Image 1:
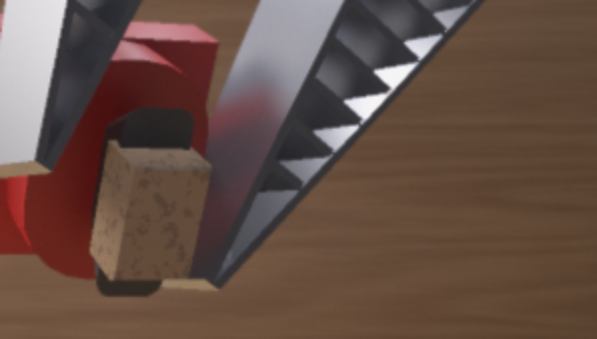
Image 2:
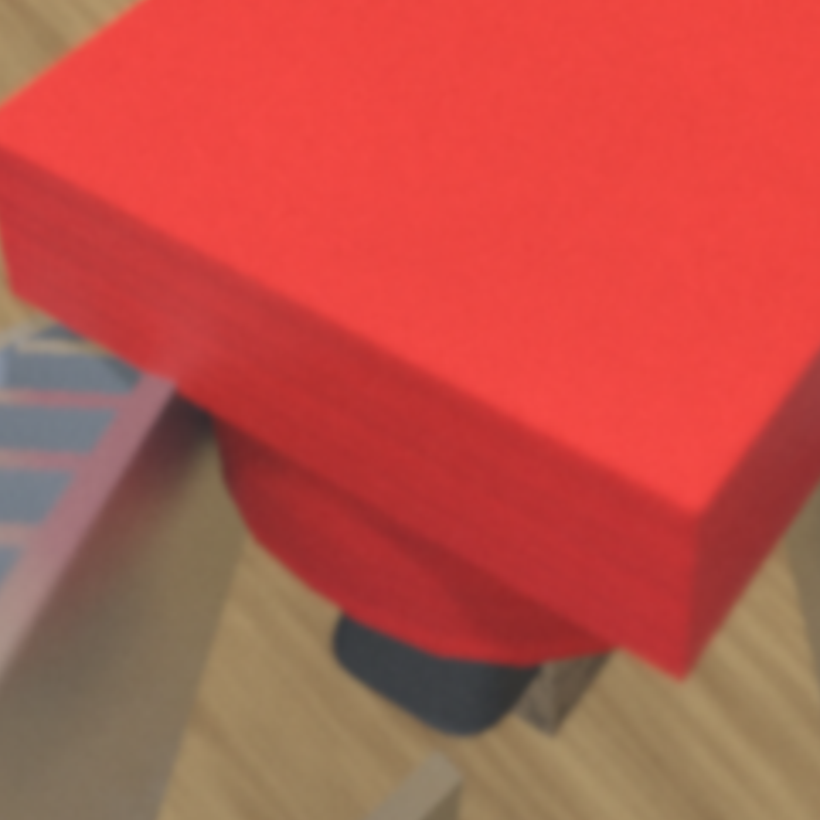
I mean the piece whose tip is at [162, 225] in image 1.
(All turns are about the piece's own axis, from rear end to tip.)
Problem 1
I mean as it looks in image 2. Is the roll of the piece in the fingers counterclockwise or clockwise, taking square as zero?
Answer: Clockwise

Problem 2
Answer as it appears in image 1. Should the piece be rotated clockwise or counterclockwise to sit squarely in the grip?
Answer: Clockwise

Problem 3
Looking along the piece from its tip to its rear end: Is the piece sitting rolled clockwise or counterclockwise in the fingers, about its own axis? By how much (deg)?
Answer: Counterclockwise, 32°

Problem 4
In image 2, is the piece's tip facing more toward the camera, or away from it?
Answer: Away
